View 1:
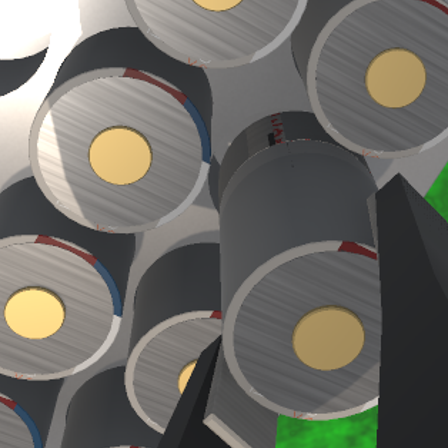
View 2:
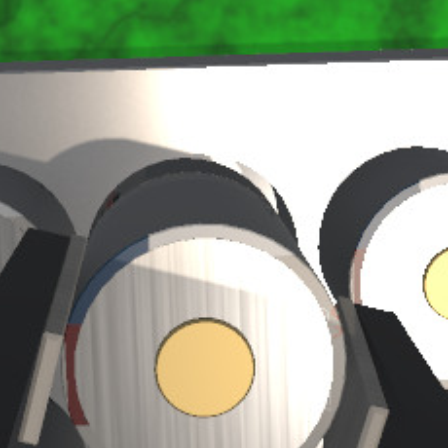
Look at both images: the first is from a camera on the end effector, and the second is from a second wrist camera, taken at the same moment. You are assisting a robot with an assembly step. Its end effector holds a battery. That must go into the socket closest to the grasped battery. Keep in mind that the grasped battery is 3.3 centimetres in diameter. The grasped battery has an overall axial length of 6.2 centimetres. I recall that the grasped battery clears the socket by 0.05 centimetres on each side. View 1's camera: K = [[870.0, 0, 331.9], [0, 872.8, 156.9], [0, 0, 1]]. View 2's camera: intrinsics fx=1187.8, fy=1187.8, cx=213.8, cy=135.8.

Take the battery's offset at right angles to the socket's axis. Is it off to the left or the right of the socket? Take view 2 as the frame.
left
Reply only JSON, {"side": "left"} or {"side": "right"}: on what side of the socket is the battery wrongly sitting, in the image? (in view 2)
{"side": "left"}
